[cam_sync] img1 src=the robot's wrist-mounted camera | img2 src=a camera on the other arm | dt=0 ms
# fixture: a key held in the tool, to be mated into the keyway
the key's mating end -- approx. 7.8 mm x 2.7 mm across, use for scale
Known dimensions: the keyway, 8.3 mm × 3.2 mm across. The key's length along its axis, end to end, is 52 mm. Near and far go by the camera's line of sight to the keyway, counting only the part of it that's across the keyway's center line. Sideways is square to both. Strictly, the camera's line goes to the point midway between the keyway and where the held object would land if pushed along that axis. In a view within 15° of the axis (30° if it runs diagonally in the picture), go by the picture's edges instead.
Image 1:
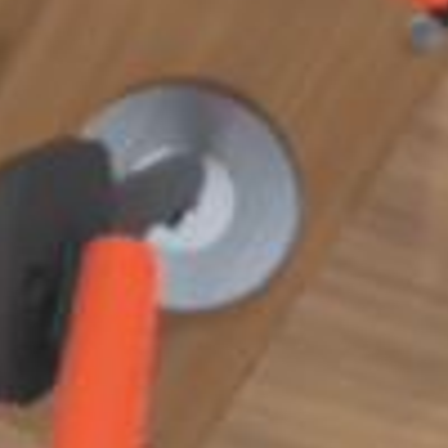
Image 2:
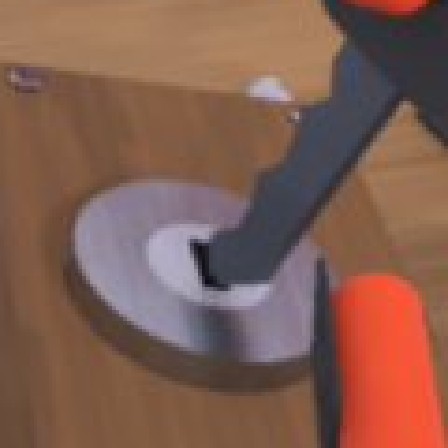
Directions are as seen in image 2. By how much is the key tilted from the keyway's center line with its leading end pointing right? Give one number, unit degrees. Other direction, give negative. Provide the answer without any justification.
-14
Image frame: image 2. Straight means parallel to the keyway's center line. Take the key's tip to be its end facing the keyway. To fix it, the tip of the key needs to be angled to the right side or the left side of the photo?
It needs to be angled to the right side.
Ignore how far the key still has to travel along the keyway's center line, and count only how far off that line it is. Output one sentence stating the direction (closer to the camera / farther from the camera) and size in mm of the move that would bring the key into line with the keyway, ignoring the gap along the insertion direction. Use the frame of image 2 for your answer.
Move it 4.1 mm farther from the camera.
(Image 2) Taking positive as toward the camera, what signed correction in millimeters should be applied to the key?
-4.1 mm
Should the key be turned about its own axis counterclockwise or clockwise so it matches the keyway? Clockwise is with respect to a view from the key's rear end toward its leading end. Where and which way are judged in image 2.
Clockwise
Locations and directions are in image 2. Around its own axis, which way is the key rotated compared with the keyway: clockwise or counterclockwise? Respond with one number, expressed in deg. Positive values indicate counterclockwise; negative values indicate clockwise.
30
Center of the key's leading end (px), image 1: (194, 177)
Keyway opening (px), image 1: (179, 199)
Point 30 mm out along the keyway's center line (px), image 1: (131, 313)
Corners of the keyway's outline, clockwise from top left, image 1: (184, 166), (207, 179), (174, 232), (152, 219)
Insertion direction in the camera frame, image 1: [0.08, -0.21, 0.97]
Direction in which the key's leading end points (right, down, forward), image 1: [0.27, -0.03, 0.96]
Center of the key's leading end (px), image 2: (223, 276)
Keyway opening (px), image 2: (209, 265)
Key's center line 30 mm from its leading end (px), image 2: (382, 58)
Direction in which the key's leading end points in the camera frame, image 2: [-0.50, 0.79, 0.37]
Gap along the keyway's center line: 2.1 mm
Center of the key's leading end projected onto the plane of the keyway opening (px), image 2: (217, 292)
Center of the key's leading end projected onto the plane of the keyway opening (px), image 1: (197, 170)
